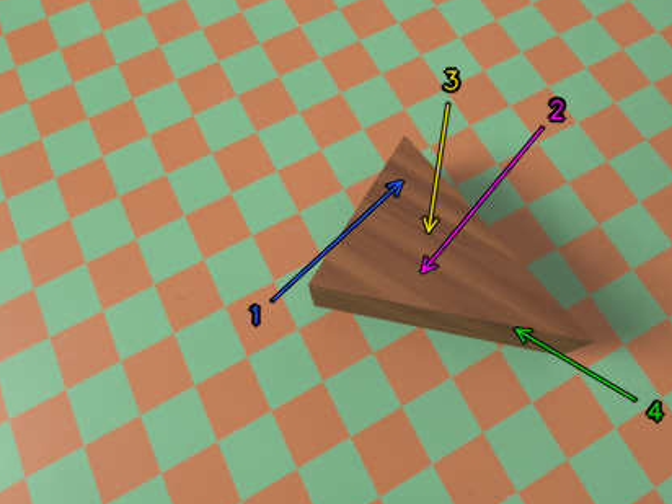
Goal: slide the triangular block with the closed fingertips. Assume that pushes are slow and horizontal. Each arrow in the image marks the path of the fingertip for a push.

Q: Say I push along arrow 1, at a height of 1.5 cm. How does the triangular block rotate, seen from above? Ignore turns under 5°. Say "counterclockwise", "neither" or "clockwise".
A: clockwise
